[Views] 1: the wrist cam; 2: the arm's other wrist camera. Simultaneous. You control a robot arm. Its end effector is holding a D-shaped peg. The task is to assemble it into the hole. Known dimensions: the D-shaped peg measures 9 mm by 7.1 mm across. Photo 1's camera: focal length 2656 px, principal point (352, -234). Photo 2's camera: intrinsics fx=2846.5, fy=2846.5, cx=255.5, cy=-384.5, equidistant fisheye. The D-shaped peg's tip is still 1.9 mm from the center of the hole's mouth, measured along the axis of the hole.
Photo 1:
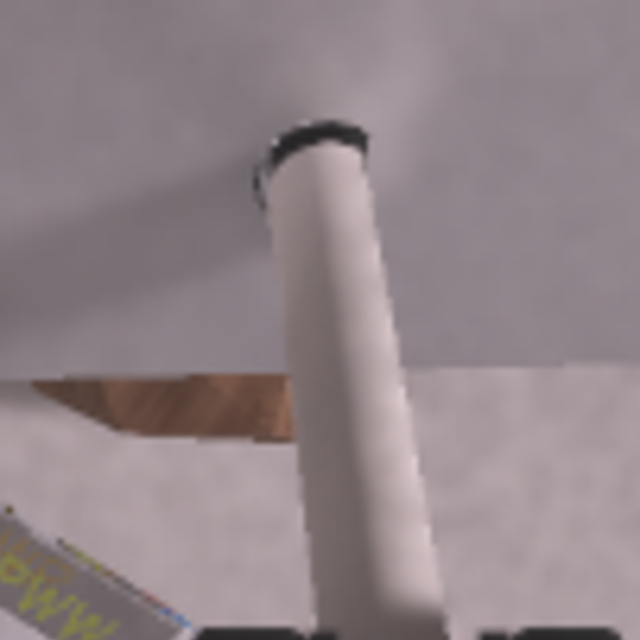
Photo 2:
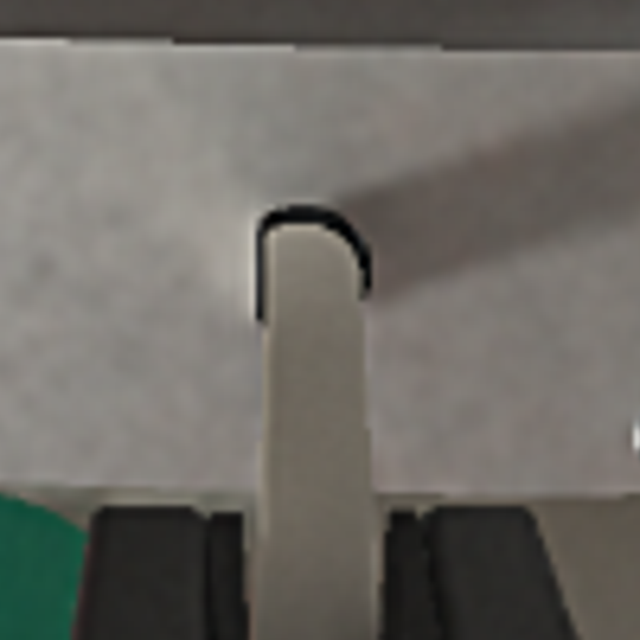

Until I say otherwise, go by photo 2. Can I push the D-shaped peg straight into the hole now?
Yes. It's lined up and straight, so slide it straight in.
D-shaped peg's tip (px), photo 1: (326, 194)
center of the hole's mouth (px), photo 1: (323, 180)
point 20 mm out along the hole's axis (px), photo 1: (345, 333)
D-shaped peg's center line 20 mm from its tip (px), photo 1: (350, 349)
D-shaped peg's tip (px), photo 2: (300, 279)
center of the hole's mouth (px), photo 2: (301, 270)
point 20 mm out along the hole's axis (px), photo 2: (302, 377)
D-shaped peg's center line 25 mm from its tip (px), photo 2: (300, 416)
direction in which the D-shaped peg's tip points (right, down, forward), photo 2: [0.01, -0.14, 0.99]
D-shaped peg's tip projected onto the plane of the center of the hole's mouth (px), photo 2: (300, 270)
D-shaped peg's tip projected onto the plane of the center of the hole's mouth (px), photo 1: (324, 181)
